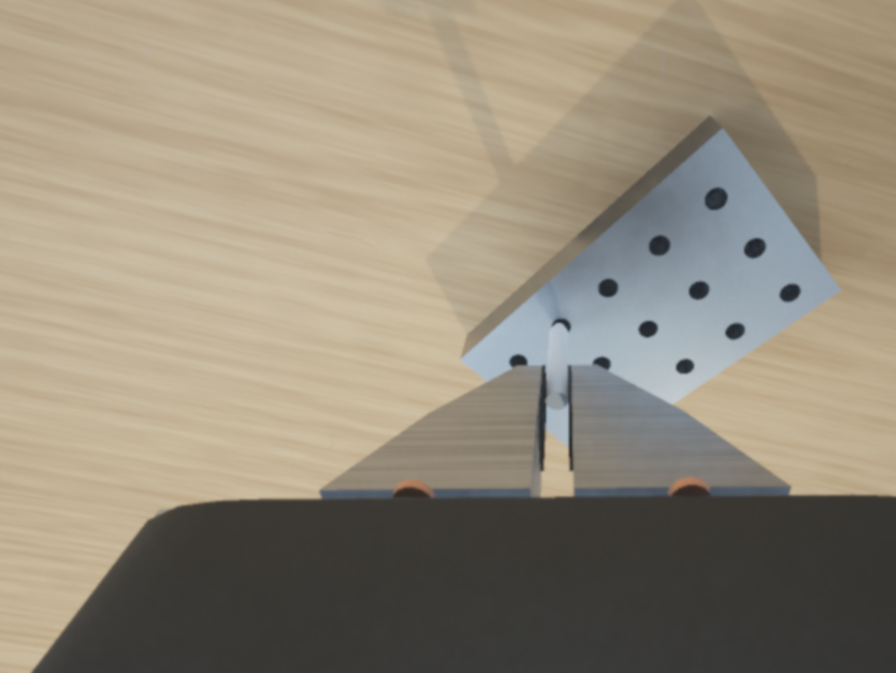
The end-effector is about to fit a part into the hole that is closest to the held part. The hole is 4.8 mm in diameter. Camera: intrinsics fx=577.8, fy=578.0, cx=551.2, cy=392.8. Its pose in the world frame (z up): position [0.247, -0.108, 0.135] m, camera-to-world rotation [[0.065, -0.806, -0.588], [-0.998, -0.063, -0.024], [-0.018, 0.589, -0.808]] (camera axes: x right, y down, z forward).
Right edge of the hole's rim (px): (571, 327)
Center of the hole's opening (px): (561, 326)
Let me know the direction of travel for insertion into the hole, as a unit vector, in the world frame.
[0.00, 0.00, -1.00]
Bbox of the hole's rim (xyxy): [551, 318, 571, 335]
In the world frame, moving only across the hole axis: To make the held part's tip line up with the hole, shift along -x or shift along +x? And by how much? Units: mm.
0 mm
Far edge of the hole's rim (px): (561, 335)
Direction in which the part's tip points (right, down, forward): [0.02, -0.61, 0.80]
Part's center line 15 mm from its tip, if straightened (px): (558, 362)
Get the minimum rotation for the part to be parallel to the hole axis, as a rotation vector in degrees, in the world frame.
[0, 1, 0]
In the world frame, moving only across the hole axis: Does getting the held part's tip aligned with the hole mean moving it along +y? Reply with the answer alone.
No
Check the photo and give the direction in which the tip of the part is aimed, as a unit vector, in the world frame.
[0.02, 0.00, -1.00]
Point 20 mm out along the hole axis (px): (560, 373)
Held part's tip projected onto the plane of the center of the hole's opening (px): (558, 325)
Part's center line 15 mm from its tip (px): (557, 363)
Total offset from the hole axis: 1 mm
